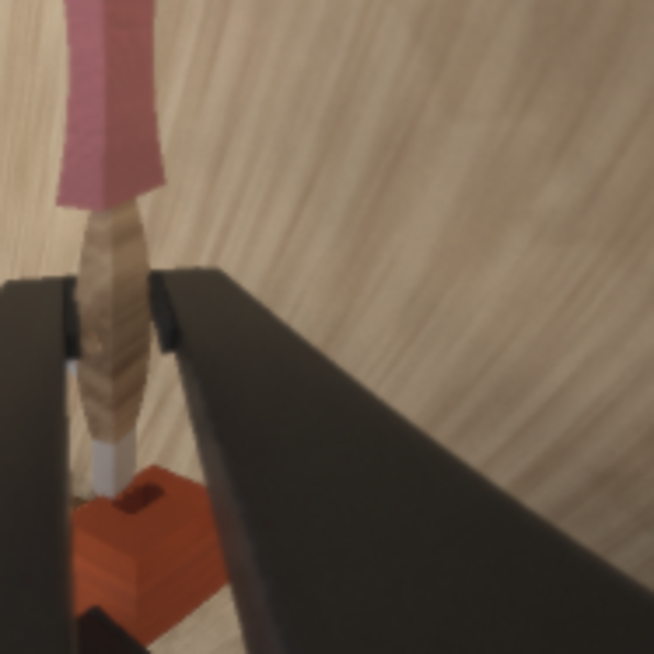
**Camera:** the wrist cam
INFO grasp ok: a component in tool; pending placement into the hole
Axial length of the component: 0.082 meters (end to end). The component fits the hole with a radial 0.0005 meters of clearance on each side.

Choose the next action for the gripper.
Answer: Swing the component's rear end 4 degrees towards the camera, pivoting on its tip. Turn it 15 degrees clockwise, as seen from its rear end. Shift the component 4 mm right and 2 mm towards the camera. Then push it straight in.
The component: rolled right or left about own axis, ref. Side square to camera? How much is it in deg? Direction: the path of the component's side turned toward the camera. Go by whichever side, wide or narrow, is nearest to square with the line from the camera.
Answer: Can't tell exactly from this view: probably between 45 degrees left and 14 degrees left. I'd look again from closer, or from another side.
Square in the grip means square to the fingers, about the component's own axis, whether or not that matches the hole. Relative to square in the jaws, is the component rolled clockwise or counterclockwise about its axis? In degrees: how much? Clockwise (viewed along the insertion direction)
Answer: Can't tell exactly from this view: probably between 48 degrees clockwise and 17 degrees clockwise. I'd look again from closer, or from another side.
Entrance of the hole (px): (139, 497)
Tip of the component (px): (114, 487)
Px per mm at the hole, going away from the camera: 3.9
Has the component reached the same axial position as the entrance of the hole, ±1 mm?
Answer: Yes
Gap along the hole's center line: 0 mm
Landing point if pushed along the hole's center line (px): (114, 489)
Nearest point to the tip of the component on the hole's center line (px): (139, 495)
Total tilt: 4 degrees
